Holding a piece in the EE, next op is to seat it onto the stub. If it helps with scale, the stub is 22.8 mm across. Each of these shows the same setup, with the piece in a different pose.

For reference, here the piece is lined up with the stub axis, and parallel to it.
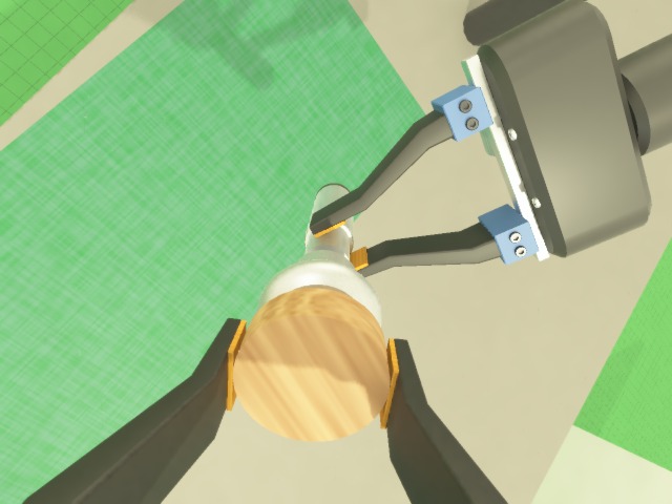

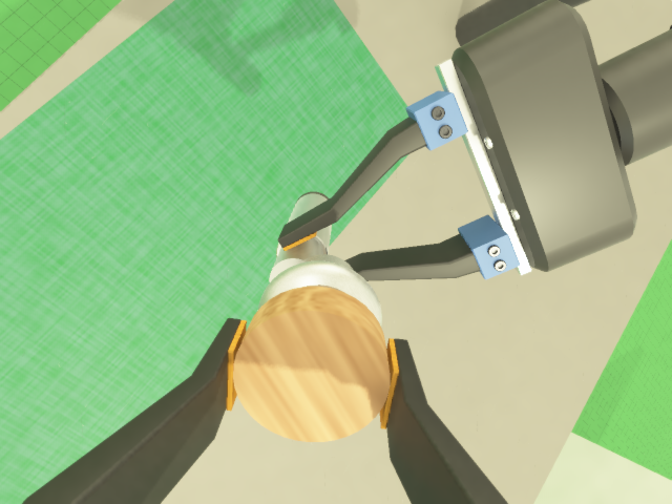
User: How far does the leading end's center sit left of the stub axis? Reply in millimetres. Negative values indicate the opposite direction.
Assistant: -13.6
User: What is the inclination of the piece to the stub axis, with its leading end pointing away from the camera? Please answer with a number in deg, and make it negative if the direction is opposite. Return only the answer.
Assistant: +2
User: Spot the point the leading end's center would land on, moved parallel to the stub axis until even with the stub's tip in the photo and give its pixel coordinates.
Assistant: (324, 283)

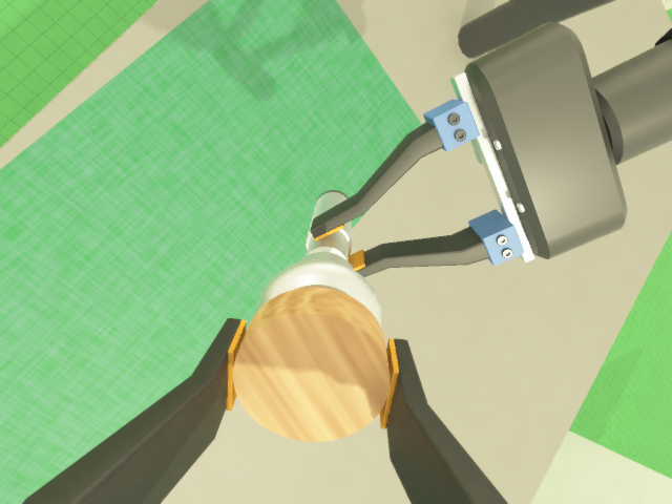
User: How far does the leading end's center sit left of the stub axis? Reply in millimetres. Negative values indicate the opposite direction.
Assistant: 0.0
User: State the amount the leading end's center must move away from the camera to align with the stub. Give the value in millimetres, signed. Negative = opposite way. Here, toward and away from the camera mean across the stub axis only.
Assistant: +5.1
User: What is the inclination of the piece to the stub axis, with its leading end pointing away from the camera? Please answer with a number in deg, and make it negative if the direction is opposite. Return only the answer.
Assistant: 0
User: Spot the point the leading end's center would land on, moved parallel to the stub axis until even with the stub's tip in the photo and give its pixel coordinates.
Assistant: (326, 258)

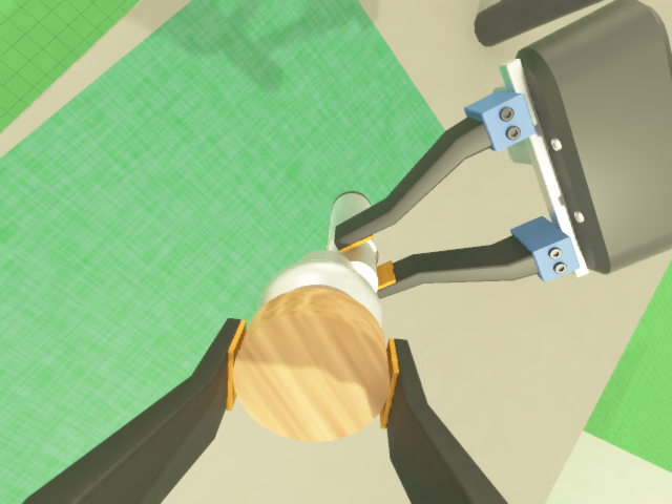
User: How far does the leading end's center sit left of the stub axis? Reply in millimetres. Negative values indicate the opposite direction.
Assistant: +12.8
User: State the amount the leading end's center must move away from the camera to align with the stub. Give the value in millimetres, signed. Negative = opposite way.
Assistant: +1.3
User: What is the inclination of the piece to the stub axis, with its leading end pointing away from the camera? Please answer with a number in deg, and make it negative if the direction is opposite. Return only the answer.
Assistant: 0
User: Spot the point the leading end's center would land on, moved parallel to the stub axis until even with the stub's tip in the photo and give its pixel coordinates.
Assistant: (324, 280)

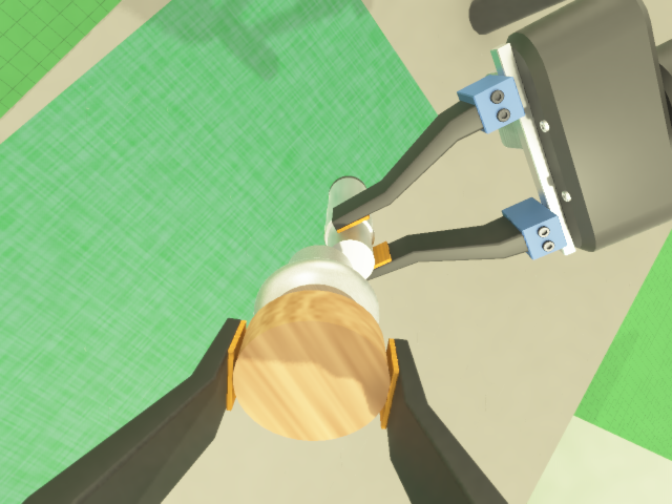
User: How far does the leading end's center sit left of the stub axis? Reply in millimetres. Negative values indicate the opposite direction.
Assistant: +13.3
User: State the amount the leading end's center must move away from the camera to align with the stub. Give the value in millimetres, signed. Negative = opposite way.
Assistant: -1.4
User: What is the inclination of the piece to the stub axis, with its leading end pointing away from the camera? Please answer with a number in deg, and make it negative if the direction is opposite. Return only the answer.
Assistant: -2
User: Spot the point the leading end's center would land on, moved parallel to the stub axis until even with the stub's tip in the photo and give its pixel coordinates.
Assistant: (321, 263)

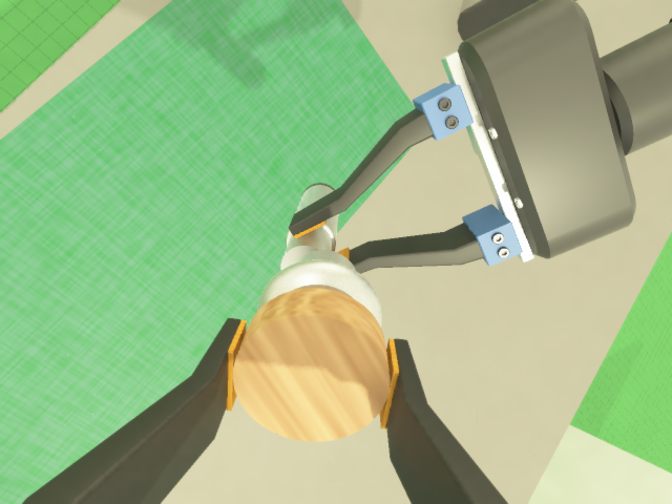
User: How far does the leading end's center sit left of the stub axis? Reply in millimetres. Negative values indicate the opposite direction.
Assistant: -9.6
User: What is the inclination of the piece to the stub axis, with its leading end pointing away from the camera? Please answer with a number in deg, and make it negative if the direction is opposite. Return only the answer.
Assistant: 0
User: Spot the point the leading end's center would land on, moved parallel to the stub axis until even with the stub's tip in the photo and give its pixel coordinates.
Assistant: (325, 270)

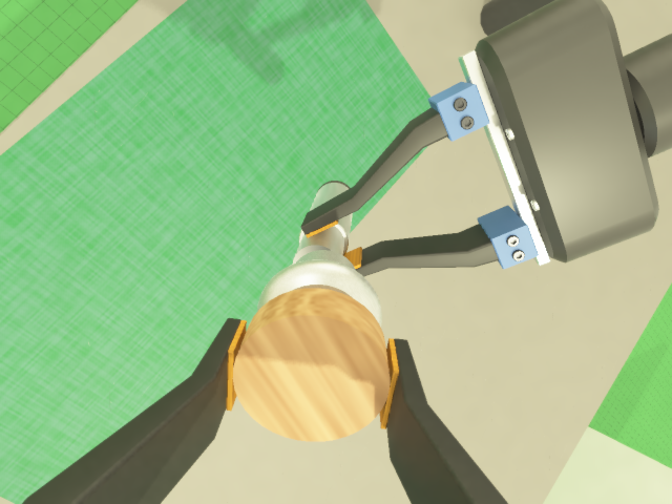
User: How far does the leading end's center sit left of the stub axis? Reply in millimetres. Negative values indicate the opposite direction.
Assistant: -4.8
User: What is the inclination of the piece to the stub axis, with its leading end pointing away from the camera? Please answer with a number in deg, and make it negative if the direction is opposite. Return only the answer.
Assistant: +1
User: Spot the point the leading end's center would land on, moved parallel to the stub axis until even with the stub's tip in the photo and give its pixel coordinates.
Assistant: (326, 269)
